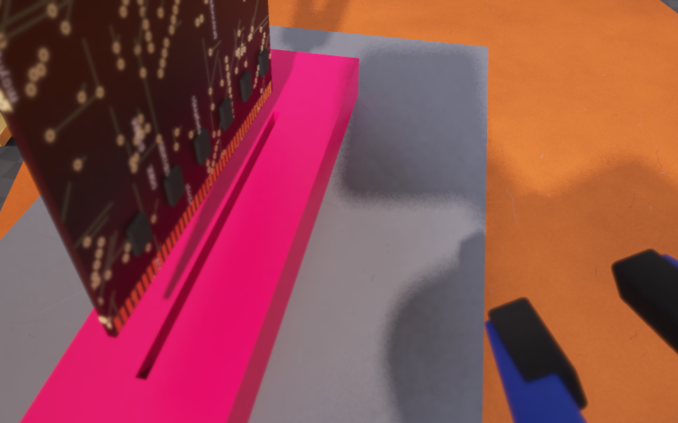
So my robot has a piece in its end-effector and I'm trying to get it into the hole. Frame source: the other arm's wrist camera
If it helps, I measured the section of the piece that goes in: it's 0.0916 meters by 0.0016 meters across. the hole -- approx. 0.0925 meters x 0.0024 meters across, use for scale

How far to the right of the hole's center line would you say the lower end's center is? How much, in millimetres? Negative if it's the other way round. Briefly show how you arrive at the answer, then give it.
Lower end at (212, 181), hole at (225, 213)
Gap along the axis ≈ 10.6 mm
Pushed straight in, it lands at (220, 211)
Its miss has a component of 4.6 px left
Scale that way ≈ 3.98 px/mm
Offset = 4.6 / 3.98 = 1.2 mm
So: -1.2
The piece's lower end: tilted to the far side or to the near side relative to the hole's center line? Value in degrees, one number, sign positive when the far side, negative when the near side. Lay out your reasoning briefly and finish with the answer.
If it were straight, the piece would be seen about 50° from end-on
It's seen about 52° from end-on
Its rear end leans 52 - 50 = 2° to the far side, so its lower end points to the near side
So: -2
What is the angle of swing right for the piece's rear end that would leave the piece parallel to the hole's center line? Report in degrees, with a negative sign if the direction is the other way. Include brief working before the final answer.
Lower end at (212, 181)
30 mm back along its center line: (193, 63)
If it were straight, that would be at (184, 67)
The difference has a component of 9.9 px right
At about 5.15 px/mm, that's 9.9 / 5.15 = 1.9 mm
Its rear end leans asin(1.9 / 30) = 4° that way, so its lower end points left
So: -4
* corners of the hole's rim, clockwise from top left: (272, 114), (279, 114), (149, 373), (138, 370)
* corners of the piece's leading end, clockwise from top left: (265, 94), (270, 95), (123, 328), (114, 326)
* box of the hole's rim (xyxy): [138, 114, 279, 373]
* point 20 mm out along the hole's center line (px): (210, 151)
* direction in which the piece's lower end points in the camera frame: [-0.05, 0.72, 0.69]
